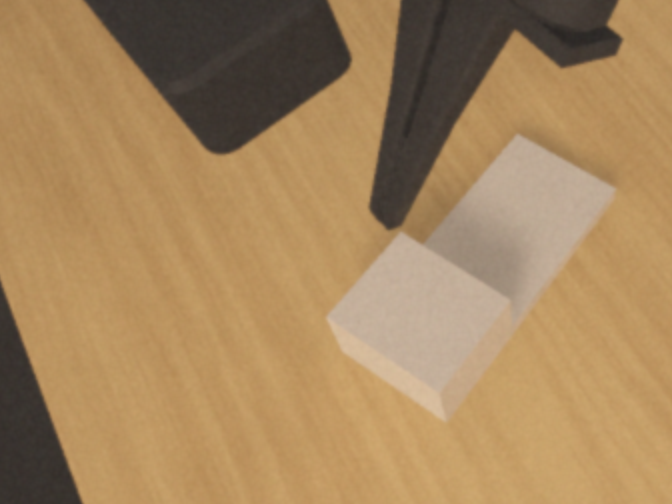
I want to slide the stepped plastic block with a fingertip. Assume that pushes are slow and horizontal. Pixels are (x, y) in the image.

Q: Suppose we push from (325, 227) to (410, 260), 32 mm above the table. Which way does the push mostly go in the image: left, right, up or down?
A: right

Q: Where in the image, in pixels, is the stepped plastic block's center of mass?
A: (454, 293)

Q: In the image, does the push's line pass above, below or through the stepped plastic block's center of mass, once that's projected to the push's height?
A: Through it

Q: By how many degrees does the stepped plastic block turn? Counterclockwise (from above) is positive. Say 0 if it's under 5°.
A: 0
